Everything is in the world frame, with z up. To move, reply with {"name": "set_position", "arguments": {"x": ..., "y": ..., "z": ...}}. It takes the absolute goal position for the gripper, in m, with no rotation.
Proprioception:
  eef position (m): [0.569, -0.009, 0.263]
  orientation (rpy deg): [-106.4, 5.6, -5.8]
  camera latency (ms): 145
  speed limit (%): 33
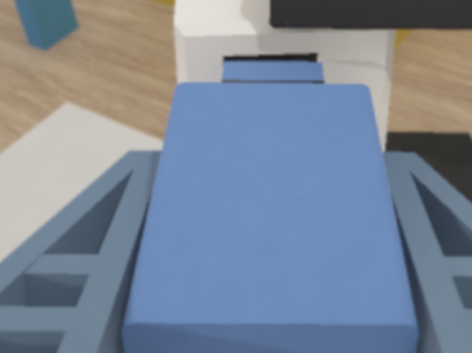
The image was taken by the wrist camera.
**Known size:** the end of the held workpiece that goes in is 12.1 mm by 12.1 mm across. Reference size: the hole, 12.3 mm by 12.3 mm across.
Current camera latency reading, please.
145 ms
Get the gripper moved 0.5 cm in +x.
{"name": "set_position", "arguments": {"x": 0.574, "y": -0.009, "z": 0.263}}
